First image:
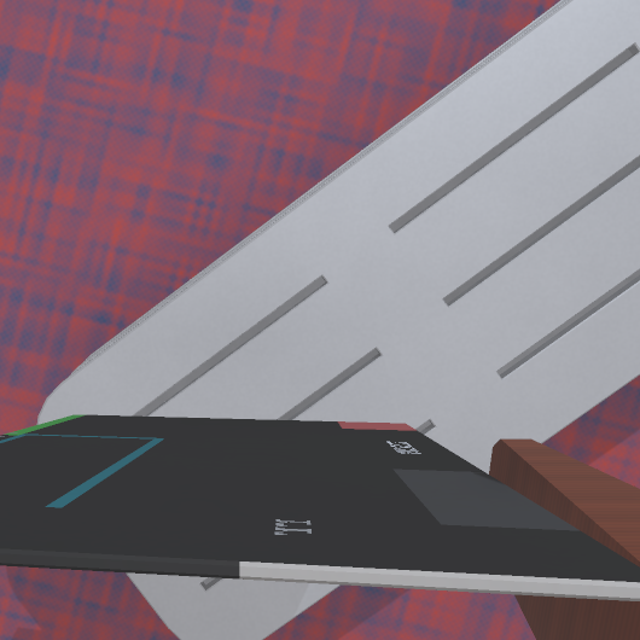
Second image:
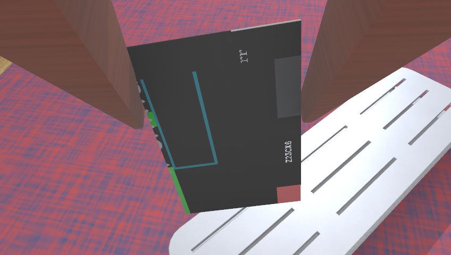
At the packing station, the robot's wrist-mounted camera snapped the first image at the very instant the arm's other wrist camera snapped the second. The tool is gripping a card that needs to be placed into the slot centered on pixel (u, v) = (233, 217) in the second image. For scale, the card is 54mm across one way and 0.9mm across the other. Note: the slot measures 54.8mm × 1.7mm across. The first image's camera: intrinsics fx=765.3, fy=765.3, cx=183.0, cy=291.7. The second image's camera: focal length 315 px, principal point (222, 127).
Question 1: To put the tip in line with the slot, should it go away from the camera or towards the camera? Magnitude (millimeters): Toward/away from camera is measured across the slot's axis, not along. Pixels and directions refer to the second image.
away, 5.3 mm
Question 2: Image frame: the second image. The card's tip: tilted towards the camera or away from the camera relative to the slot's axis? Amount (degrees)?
towards, 8°
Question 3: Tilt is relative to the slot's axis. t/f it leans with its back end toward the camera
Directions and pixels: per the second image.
false
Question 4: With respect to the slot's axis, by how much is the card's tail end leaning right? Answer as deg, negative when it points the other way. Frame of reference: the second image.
-6
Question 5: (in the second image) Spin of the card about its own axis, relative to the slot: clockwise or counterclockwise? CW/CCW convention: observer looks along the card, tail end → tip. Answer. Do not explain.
clockwise
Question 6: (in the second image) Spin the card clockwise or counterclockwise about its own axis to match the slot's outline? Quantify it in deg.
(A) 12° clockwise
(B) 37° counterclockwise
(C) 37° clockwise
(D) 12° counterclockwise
B
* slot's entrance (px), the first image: (209, 365)
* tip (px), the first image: (235, 421)
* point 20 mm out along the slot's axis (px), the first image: (208, 385)
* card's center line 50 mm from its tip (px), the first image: (198, 465)
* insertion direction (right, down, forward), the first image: [0.04, -0.07, 1.00]
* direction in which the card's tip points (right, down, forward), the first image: [0.14, 0.08, 0.99]
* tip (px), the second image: (242, 206)
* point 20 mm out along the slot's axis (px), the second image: (232, 198)
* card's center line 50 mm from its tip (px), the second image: (226, 126)
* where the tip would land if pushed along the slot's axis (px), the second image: (242, 226)
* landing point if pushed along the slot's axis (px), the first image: (231, 393)
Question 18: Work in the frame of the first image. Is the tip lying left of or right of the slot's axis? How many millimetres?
right, 4.4 mm
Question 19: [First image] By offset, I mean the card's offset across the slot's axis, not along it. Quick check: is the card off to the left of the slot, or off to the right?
It's off to the right.
